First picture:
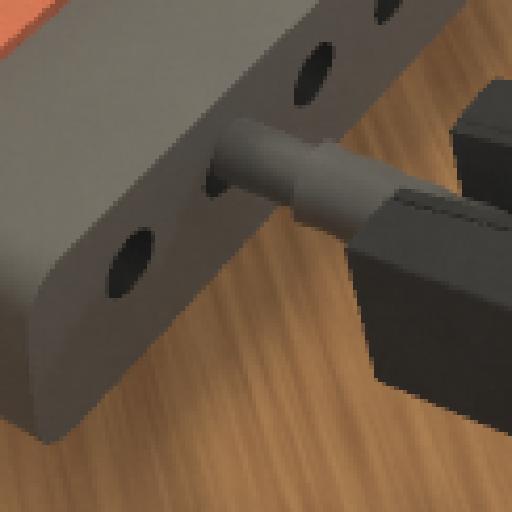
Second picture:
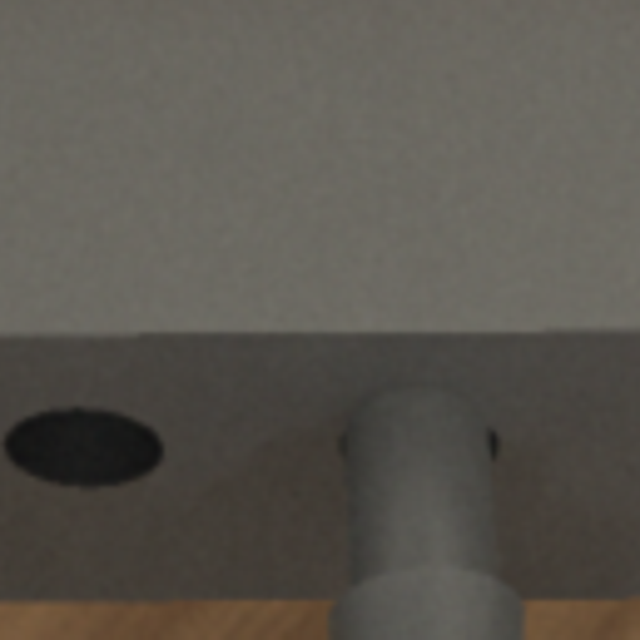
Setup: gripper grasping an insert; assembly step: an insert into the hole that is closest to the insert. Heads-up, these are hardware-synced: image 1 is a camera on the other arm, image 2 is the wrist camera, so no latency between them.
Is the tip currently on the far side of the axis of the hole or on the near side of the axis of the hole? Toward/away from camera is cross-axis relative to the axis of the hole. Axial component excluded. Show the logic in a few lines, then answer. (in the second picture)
The second picture: tip at [416, 424], hole at [419, 446]
The first picture: tip at [229, 147], hole at [226, 164]
Let g be the gap along the axis, d the offset away from the second picture's camera, and s the offset to the right in the second picture
s ≈ -0.2 mm
In the second picture it looks -1.0 mm out along the axis: 0.88 g + 0.47 d = -1.0
In the first picture it looks -1.6 mm across the axis (down is positive): 0.63 d - 0.78 s = -1.6
Solving: g = 0.4 mm, d = -2.8 mm
Final answer: Near side

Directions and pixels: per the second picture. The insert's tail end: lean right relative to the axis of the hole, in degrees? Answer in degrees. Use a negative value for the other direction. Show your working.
Tip at [416, 424]
10 mm back along its center line: [426, 624]
If it were straight, that would be at [413, 630]
The difference has a component of 12.4 px right
At about 22.46 px/mm, that's 12.4 / 22.46 = 0.6 mm
Its tail end leans asin(0.6 / 10) = 3° that way, so its tip points left
Final answer: 3

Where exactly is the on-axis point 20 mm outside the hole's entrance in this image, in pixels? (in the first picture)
[394, 251]

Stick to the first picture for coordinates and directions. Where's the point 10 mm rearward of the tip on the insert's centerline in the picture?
[316, 183]

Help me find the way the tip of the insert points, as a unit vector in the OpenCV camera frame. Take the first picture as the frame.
[-0.87, -0.35, 0.34]

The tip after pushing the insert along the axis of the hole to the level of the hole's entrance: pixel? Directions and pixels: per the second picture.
[416, 416]

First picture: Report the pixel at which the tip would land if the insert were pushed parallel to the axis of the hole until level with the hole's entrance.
[226, 145]

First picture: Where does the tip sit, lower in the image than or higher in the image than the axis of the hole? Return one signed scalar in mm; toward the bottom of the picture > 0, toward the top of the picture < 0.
-1.7

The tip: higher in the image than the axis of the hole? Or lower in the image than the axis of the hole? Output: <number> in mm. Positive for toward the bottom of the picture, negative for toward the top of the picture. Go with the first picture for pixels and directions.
-1.7
